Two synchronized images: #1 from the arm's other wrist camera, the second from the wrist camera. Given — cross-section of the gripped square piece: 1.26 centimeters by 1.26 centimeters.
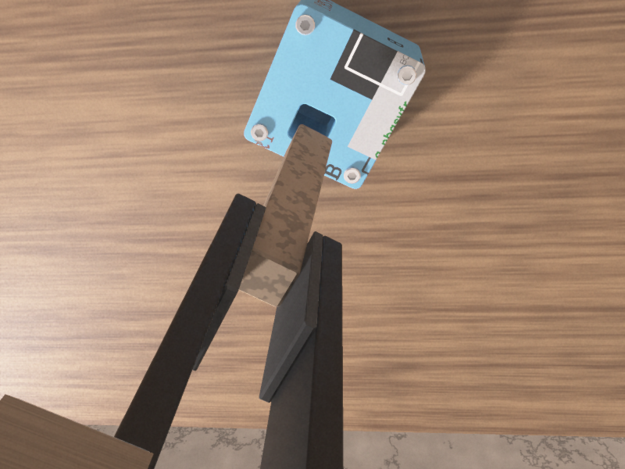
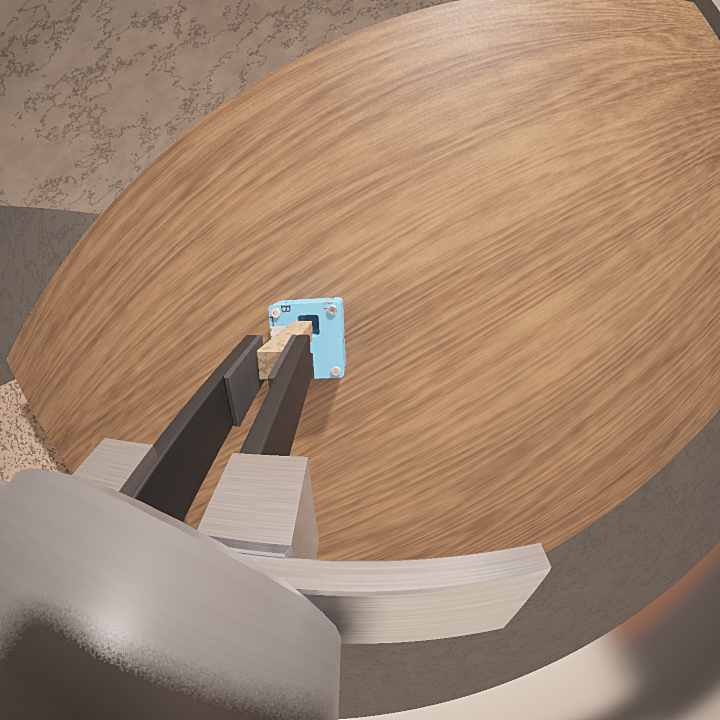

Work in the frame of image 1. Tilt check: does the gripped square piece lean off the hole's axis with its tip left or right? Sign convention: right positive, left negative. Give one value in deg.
1

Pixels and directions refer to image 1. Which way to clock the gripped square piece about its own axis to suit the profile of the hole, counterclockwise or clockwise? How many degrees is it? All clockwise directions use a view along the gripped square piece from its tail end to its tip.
Counterclockwise, 2 degrees

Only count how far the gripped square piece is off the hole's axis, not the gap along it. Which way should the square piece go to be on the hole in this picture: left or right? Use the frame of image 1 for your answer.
left

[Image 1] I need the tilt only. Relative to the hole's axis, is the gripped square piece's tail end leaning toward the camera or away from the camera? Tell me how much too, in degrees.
Away, 1 degree
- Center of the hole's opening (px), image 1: (311, 127)
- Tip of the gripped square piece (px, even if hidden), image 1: (309, 146)
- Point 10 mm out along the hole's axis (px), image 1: (308, 137)
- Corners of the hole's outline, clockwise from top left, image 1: (301, 102), (337, 119), (321, 151), (286, 135)
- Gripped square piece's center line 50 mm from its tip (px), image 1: (285, 217)
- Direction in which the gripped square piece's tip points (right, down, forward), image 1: [0.12, -0.51, 0.85]
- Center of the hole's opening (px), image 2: (308, 325)
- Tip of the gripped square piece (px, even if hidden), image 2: (302, 330)
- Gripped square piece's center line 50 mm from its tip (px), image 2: (286, 349)
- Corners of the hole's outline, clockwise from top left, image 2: (297, 315), (318, 314), (319, 335), (298, 336)
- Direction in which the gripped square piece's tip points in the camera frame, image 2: [-0.01, -0.26, 0.97]
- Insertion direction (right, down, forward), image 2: [0.01, -0.27, 0.96]
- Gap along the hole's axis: 18 mm
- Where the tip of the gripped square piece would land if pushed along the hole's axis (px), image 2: (307, 326)
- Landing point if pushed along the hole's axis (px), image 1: (314, 128)

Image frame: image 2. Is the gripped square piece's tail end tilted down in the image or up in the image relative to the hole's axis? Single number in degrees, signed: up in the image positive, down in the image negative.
1

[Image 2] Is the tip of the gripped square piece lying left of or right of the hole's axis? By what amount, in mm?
Left, 1 mm

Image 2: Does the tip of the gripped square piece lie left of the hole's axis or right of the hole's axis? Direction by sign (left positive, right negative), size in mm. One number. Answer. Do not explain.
1
